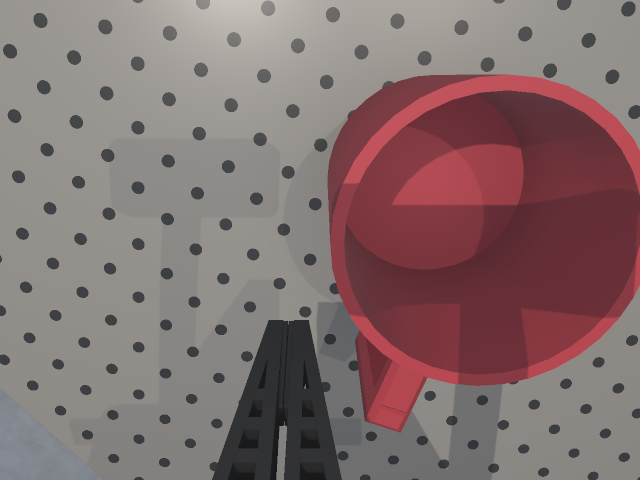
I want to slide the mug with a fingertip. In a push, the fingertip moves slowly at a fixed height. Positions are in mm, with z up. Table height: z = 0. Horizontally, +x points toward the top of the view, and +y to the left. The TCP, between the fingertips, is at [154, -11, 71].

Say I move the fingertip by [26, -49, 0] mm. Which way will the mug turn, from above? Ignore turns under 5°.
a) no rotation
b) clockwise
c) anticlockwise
a
